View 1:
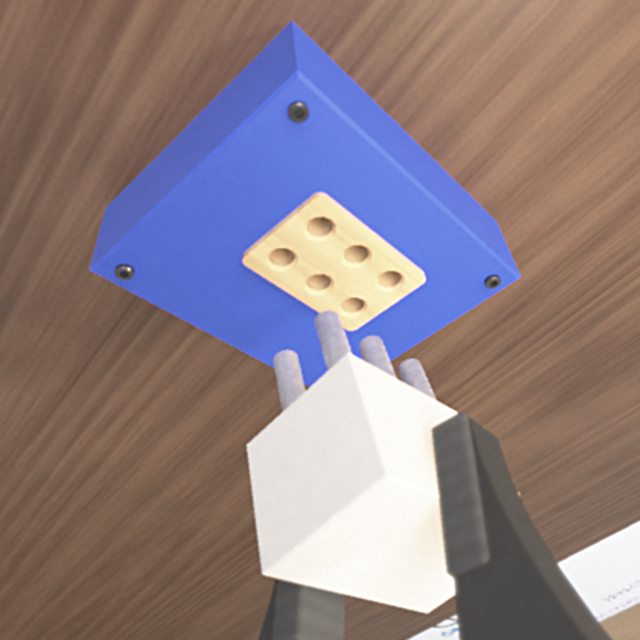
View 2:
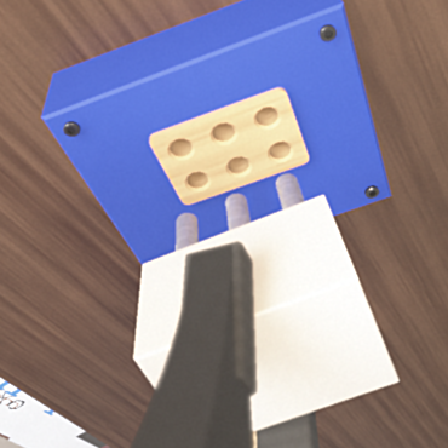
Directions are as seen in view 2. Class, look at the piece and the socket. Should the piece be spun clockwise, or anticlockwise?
clockwise

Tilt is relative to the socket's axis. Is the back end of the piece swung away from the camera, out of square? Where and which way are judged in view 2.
No

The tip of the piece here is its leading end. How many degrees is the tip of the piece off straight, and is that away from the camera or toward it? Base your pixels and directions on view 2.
9°, away from the camera

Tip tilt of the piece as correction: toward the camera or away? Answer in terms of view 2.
As correction, the tip should be tilted 9° toward the camera.
